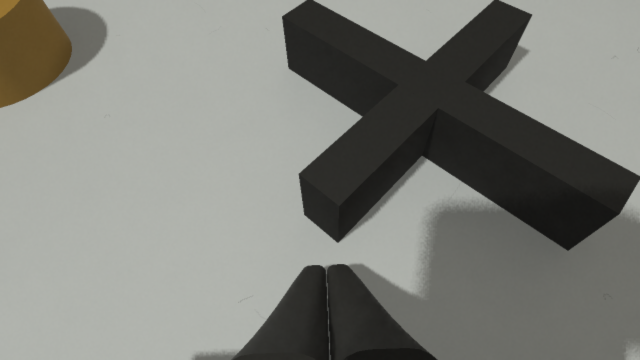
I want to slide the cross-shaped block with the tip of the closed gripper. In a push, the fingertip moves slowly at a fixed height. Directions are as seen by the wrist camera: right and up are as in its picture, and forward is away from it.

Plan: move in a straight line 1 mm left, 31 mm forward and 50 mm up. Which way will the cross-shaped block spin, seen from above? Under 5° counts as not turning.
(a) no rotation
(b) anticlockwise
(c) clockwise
c

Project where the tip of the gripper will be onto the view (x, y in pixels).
[324, 138]

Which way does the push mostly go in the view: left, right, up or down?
up

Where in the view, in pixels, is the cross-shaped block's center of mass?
[423, 110]

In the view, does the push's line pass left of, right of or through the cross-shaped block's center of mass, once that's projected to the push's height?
Left of it

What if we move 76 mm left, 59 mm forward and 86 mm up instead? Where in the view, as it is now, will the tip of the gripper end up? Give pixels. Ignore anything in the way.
[162, 67]

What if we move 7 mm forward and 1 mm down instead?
[327, 284]
